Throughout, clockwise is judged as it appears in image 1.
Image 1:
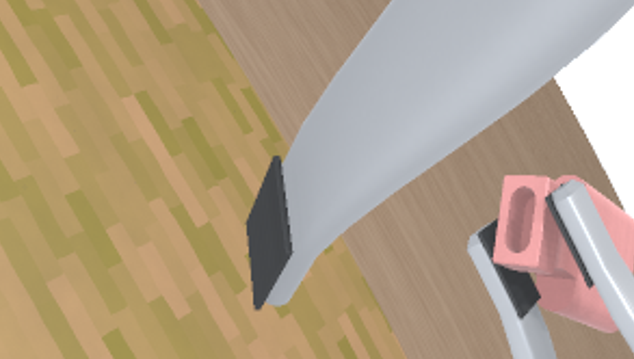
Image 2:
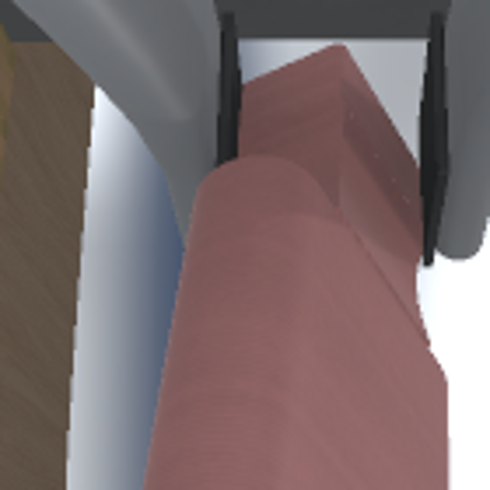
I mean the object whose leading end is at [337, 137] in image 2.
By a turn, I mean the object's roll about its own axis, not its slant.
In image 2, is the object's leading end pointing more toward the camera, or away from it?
away

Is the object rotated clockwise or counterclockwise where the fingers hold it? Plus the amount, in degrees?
28° clockwise

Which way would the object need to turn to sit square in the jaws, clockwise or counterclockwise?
counterclockwise
